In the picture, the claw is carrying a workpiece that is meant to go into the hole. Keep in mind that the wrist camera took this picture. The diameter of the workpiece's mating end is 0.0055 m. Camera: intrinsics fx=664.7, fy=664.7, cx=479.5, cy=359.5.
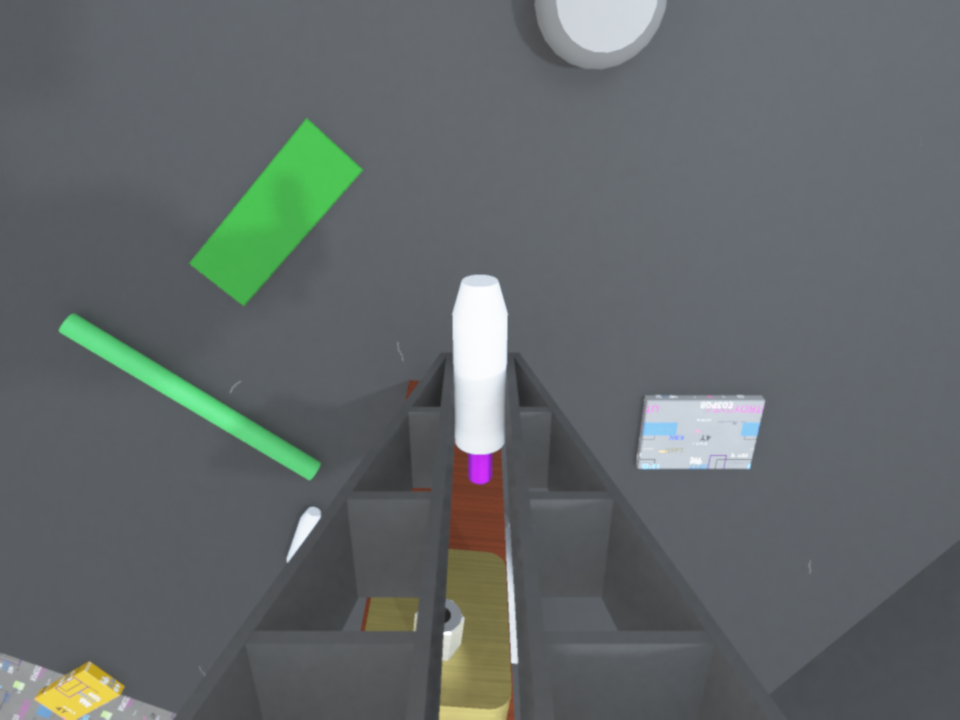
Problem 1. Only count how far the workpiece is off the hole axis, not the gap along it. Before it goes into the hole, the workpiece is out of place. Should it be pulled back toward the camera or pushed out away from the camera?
Pulled back

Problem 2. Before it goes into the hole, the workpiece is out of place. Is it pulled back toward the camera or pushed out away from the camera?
Pushed out

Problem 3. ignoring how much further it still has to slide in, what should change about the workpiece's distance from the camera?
make it closer

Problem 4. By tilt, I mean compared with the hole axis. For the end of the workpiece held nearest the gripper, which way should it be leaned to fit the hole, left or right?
right

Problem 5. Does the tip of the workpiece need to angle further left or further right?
Further left

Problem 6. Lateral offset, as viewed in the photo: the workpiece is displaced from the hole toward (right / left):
Right

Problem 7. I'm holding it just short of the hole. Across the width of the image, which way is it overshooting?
To the right.

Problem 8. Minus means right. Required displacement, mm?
5.6 mm
